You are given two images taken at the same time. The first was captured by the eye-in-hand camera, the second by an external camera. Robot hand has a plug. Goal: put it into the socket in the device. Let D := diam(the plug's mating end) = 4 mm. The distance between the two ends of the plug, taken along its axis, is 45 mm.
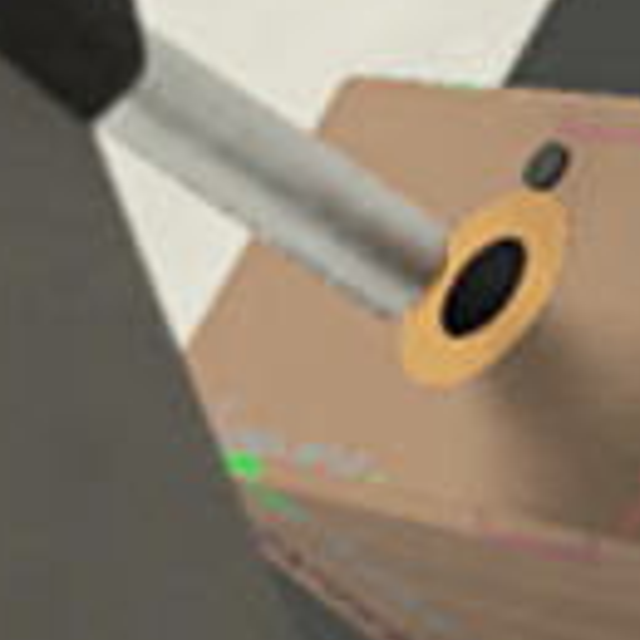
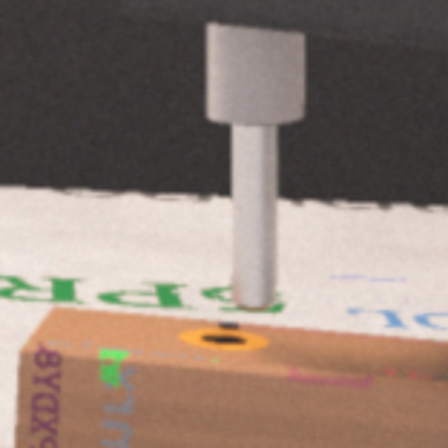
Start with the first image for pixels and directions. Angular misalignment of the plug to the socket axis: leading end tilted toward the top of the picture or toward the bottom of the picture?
Up

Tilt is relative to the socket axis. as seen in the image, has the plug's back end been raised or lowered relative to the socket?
it's been lowered.

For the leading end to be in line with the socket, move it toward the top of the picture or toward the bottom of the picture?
Up

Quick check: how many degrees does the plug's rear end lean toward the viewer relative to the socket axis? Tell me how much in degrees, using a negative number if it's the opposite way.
-2

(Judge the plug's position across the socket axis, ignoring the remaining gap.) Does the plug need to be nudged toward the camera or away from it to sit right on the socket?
Away from it

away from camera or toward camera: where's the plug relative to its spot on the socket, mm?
toward camera, 3.0 mm
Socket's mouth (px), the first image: [484, 287]
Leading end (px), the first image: [422, 278]
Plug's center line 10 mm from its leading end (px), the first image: [200, 128]
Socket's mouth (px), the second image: [224, 340]
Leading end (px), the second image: [253, 307]
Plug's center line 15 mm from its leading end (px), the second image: [255, 147]
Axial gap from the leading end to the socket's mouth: 3.8 mm
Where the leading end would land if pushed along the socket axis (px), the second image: [251, 347]
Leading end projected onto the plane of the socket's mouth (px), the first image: [498, 340]
